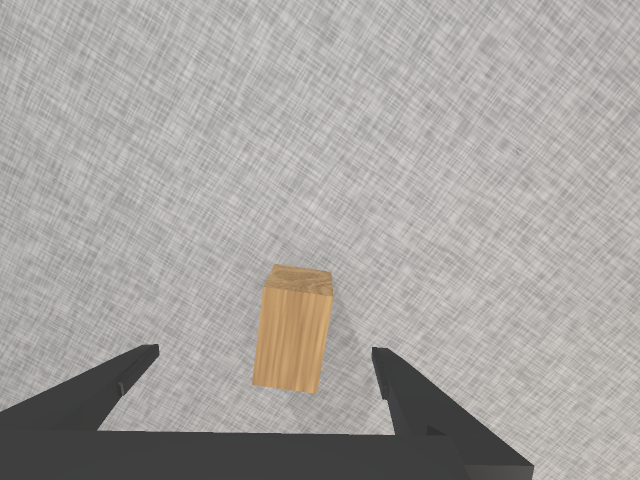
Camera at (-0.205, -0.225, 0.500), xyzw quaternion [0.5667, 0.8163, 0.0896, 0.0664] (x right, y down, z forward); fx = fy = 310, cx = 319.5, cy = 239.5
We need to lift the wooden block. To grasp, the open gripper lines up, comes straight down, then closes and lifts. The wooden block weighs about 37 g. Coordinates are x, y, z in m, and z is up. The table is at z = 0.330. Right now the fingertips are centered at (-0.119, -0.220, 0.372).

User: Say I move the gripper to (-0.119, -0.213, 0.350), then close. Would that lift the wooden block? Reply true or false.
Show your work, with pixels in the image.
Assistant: Open fingertips: (193, 329) and (377, 332)
Their height above the table: 0.020 m
Way in: clear.
The fingers overlap it by 0.016 m from their tips.
Width at the pads: 0.033 m
Once gripped, the pads press on it about 10° from head-on.
Weight: about 37 g
Center of mass: (294, 324), 0.003 m horizontally from the middle of where it's gripped
The pads can hold that.
Answer: true

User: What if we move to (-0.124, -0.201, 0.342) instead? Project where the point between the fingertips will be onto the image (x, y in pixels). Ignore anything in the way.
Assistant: (310, 323)
